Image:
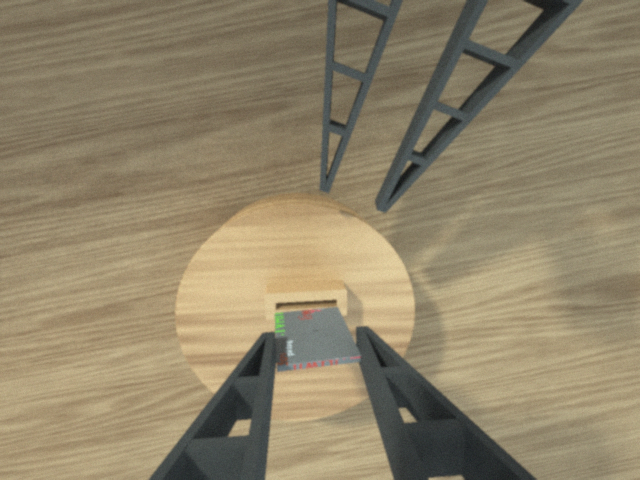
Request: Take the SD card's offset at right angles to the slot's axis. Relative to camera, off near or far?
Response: Near
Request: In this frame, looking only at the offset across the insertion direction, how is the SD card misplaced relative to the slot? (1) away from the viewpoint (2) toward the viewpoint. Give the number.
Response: 2
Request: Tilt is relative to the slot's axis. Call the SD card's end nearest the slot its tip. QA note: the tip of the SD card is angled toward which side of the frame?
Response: Left
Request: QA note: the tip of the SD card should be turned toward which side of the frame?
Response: Right
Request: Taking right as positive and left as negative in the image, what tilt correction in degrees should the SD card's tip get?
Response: 4.8°
